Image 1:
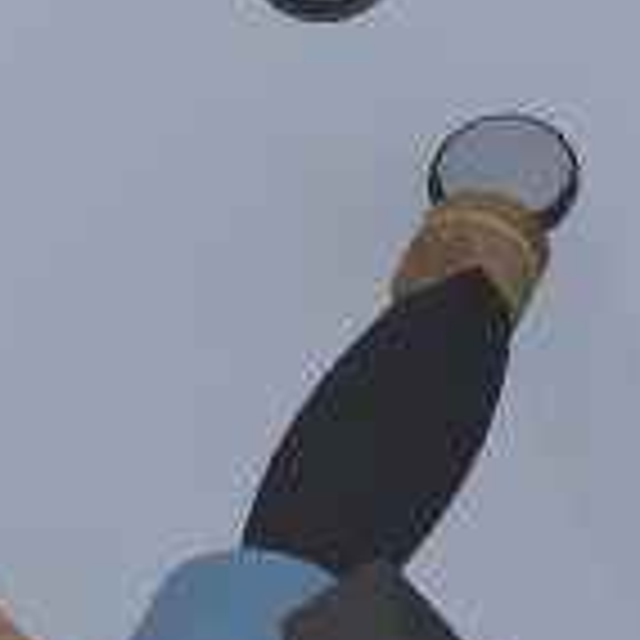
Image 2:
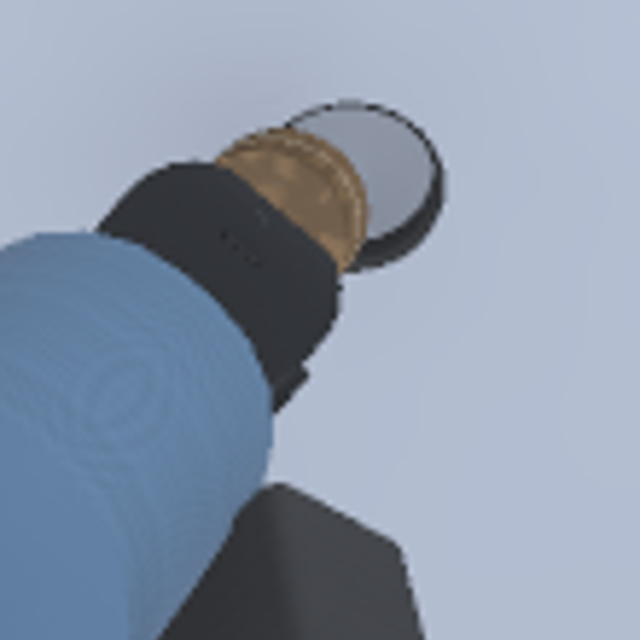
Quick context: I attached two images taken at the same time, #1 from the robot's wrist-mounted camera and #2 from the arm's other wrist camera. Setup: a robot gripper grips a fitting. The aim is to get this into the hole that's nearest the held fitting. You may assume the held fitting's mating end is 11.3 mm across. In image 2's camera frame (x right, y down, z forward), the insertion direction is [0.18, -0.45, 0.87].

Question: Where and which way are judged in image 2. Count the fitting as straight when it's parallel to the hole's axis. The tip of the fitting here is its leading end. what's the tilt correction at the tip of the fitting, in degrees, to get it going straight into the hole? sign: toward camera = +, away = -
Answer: +14°

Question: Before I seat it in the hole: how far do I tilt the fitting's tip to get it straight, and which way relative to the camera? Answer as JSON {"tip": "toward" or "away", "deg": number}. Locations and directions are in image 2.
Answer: {"tip": "toward", "deg": 14}

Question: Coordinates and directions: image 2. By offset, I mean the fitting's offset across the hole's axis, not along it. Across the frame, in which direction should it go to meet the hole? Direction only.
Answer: right

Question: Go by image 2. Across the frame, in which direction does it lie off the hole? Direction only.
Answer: left

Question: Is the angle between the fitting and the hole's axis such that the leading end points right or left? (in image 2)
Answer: Right
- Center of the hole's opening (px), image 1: [503, 182]
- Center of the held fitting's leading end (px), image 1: [486, 241]
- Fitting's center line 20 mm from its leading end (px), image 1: [410, 385]
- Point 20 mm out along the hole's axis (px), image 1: [497, 302]
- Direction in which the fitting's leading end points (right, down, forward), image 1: [0.45, -0.71, 0.55]
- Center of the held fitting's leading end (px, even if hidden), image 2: [285, 209]
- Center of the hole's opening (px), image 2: [348, 188]
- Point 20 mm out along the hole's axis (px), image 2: [354, 326]
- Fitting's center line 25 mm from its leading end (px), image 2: [199, 296]
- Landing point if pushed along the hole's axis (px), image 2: [285, 189]
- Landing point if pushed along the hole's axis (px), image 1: [487, 223]

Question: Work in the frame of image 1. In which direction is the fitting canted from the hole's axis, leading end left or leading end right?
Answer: Right

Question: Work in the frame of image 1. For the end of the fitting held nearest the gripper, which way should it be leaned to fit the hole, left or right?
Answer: right

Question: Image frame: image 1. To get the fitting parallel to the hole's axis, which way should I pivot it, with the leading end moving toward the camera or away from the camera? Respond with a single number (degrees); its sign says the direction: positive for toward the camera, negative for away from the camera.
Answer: -8

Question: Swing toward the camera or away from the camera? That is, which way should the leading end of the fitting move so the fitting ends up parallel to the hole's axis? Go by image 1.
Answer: Away

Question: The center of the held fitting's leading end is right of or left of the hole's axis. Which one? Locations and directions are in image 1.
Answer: Left

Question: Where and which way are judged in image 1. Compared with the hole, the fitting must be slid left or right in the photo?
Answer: Right
